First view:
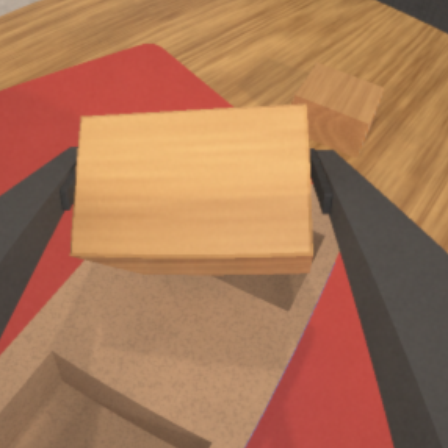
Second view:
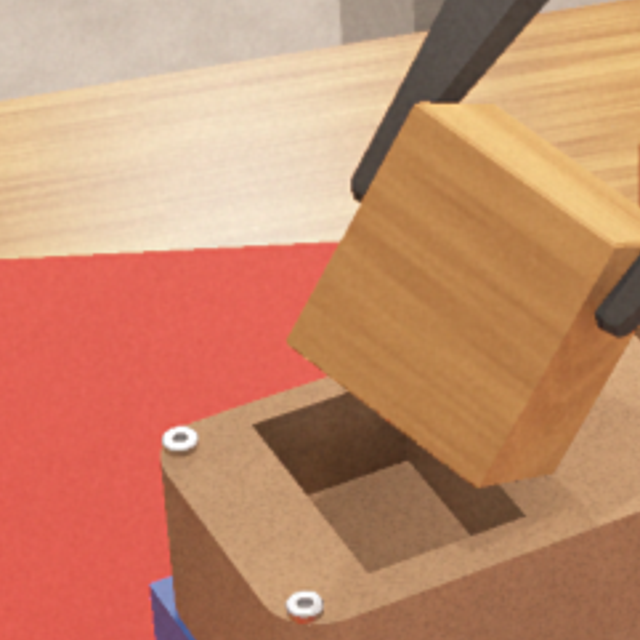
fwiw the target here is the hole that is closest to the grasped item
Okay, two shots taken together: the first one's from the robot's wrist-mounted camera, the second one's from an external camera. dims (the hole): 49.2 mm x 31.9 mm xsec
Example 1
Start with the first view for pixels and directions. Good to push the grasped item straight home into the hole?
No. Tilt the grasped item's back end 9° right and 33° to the far side, pivoting on its lower end. Turn it 26° clockwise, as seen from its back end. Shift the grasped item 3.7 mm right and 5.4 mm to the far side. Then slide it straight in.
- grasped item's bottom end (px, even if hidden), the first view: (225, 223)
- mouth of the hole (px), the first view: (235, 238)
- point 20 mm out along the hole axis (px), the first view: (244, 195)
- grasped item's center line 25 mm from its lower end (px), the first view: (210, 207)
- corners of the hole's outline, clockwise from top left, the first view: (190, 176), (325, 235), (288, 311), (138, 239)
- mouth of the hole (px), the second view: (386, 469)
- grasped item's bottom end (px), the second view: (419, 410)
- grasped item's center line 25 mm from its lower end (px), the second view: (483, 295)
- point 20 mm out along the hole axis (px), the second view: (382, 383)
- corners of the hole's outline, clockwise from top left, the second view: (251, 424), (403, 372), (526, 516), (368, 574)
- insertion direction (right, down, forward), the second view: [-0.01, 0.81, 0.59]
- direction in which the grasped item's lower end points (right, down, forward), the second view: [-0.49, 0.84, 0.26]
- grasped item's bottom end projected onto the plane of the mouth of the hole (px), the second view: (421, 465)
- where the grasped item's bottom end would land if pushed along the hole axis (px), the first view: (220, 249)
